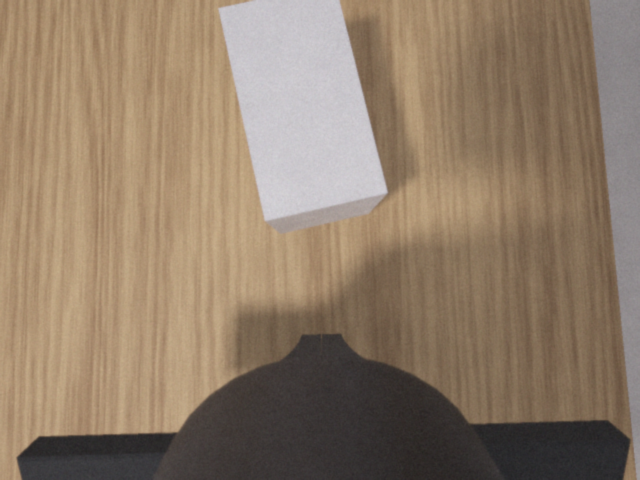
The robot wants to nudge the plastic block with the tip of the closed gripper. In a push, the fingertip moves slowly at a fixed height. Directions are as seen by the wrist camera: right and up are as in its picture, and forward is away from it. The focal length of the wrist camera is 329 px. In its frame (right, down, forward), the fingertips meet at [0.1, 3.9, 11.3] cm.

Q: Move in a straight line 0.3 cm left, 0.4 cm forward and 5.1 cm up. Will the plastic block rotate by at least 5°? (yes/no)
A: no

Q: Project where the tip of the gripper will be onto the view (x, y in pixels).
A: [312, 207]

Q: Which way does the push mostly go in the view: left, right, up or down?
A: up

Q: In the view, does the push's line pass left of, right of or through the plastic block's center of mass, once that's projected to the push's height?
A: Through it

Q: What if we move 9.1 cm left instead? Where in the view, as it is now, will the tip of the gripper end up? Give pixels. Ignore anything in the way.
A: [58, 353]

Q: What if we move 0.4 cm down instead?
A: [321, 365]
